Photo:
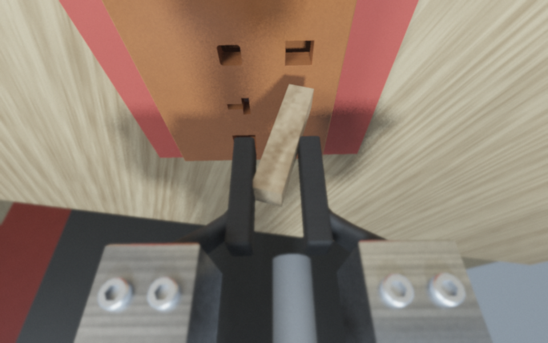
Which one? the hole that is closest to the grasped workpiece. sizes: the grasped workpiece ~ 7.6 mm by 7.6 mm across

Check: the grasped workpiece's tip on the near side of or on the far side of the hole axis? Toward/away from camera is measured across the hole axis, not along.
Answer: Far side
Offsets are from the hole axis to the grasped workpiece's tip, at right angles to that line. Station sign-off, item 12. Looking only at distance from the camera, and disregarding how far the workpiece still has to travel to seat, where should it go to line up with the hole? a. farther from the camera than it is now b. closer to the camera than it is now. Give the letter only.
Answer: b
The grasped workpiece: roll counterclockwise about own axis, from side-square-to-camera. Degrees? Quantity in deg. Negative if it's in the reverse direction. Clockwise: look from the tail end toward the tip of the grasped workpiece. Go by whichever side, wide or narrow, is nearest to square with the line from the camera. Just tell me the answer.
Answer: 10
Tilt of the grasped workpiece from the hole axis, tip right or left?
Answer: Right
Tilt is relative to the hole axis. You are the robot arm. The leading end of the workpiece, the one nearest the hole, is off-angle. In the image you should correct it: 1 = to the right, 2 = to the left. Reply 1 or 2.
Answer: 2
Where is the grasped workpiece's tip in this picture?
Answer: [300, 95]
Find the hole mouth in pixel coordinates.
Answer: [299, 53]
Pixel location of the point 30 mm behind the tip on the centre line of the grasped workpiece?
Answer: [273, 177]
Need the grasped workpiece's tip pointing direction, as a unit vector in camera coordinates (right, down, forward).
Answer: [0.28, -0.83, 0.48]
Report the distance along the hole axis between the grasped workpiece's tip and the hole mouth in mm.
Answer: 12 mm
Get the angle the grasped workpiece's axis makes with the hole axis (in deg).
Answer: 17°
